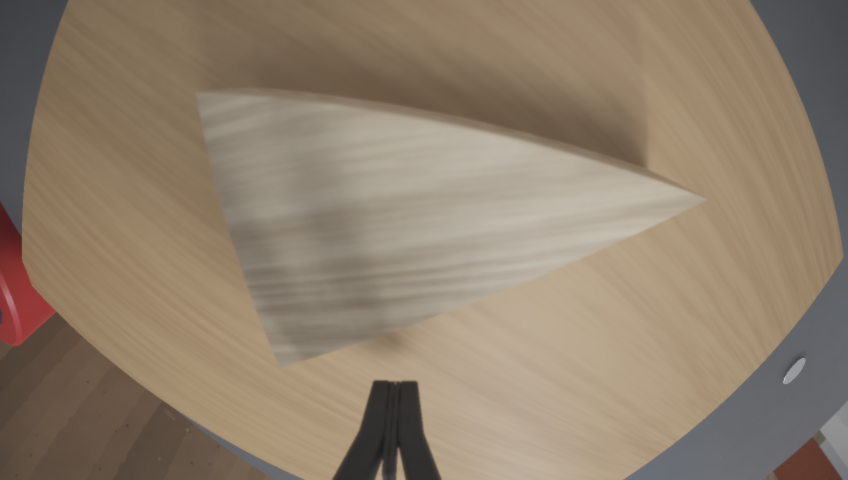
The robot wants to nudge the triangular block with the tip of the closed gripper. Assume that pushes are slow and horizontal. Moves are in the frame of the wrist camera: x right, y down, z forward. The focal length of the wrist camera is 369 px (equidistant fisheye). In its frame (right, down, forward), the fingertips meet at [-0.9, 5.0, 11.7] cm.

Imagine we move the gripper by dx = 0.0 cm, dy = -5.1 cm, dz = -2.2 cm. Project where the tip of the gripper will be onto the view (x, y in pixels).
[386, 235]

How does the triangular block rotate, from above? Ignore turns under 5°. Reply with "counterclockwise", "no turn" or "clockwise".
clockwise
